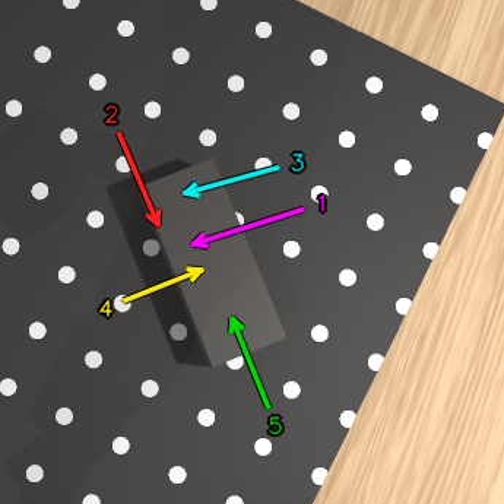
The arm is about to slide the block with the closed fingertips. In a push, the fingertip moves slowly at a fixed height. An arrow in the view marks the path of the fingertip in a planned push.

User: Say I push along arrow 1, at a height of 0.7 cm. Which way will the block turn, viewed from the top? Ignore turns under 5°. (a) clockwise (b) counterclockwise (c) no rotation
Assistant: b

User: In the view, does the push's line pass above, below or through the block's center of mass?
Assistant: Above it

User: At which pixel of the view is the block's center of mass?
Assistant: [210, 264]

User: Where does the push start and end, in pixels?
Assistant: From [302, 209] to [193, 243]
